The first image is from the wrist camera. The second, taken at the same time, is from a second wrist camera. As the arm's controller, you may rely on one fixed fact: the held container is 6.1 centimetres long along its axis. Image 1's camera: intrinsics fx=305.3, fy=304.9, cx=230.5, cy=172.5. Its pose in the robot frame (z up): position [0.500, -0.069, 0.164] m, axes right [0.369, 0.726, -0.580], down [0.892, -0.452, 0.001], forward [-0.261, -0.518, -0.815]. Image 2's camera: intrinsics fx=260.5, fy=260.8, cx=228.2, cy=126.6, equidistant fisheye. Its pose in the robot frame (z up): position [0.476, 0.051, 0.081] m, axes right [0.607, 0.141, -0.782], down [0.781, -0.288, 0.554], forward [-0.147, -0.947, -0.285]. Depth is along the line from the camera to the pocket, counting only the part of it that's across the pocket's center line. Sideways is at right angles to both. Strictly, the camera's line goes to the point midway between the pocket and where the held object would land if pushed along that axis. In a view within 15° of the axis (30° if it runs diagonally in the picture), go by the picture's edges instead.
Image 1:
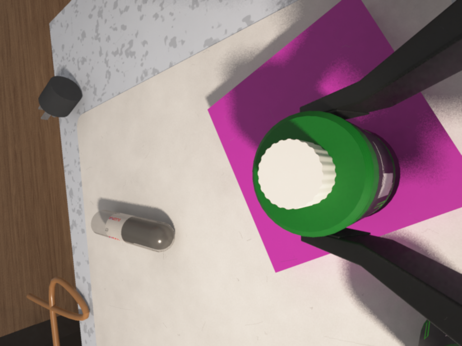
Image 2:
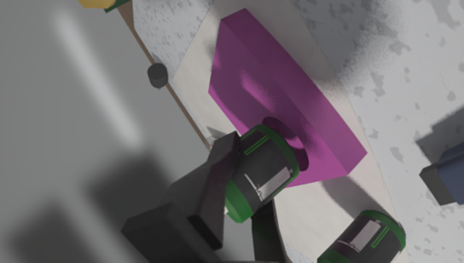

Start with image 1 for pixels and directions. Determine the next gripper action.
It's lined up and straight, so slide it straight in.
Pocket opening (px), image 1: (348, 173)
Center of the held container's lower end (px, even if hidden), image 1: (344, 173)
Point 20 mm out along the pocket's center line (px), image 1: (336, 173)
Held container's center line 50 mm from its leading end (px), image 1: (302, 174)
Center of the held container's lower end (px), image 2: (277, 149)
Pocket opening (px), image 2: (284, 144)
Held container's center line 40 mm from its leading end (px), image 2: (228, 188)
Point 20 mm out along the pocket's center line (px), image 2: (261, 163)
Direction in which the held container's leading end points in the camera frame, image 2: [0.78, -0.55, 0.29]
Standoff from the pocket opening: 5.6 mm
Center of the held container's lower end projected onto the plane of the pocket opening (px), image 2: (283, 144)
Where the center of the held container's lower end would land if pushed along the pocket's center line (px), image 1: (347, 173)

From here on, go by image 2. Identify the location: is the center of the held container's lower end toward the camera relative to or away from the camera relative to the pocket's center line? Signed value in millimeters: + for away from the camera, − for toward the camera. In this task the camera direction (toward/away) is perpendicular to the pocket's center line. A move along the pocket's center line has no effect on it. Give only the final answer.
0.4
